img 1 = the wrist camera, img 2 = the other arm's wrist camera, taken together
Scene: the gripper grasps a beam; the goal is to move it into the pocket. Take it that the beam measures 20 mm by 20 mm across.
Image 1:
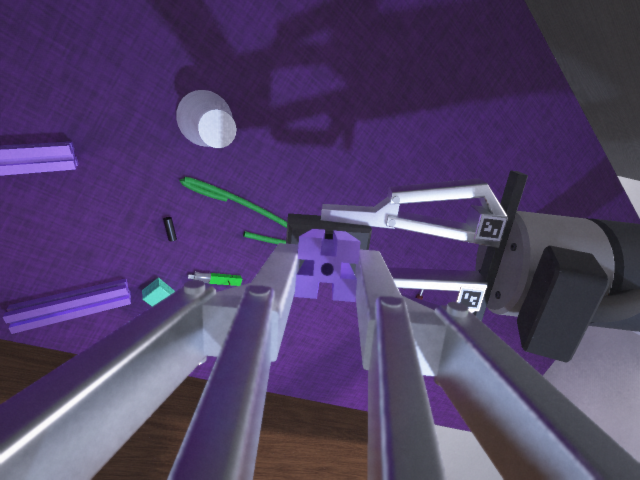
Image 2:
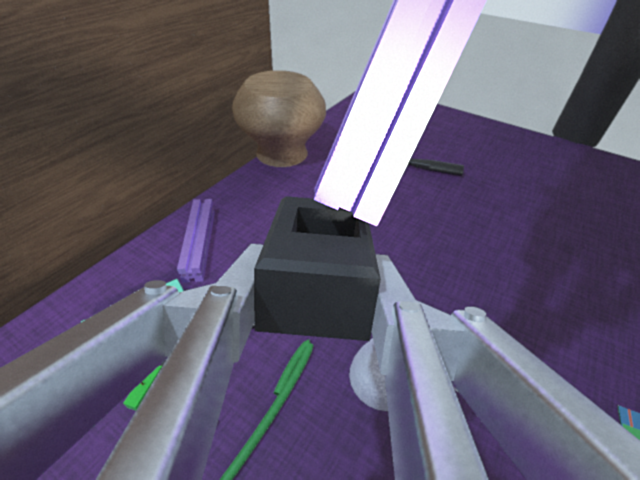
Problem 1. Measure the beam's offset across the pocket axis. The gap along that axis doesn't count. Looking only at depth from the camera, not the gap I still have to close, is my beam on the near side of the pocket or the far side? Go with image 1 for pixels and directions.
It's on the near side.
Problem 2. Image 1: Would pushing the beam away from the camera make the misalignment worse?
No
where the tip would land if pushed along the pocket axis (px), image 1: (326, 242)
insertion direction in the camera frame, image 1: [-0.11, -0.38, 0.92]
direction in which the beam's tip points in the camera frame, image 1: [0.02, -0.06, 1.00]
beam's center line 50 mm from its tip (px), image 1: (327, 254)
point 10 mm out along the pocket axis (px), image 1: (325, 256)
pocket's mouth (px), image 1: (323, 249)
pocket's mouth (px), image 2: (326, 221)
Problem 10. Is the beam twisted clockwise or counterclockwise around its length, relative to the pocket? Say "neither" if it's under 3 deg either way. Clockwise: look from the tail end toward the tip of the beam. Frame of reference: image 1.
neither
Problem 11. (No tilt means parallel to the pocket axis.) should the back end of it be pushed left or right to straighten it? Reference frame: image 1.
right
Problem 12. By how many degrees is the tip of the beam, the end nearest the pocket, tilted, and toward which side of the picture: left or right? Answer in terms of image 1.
2° to the right
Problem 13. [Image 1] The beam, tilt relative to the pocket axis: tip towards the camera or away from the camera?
away
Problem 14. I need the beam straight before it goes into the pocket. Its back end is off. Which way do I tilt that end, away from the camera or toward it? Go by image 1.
Away from the camera.
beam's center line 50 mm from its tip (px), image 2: (416, 43)
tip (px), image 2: (343, 205)
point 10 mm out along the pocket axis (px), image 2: (329, 192)
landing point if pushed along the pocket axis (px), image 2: (341, 224)
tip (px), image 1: (327, 246)
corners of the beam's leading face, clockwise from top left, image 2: (314, 188), (367, 210), (376, 225), (314, 199)
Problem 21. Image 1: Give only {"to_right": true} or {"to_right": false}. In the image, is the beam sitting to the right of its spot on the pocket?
{"to_right": true}
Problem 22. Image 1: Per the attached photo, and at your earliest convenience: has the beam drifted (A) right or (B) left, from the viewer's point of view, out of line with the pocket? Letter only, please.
A
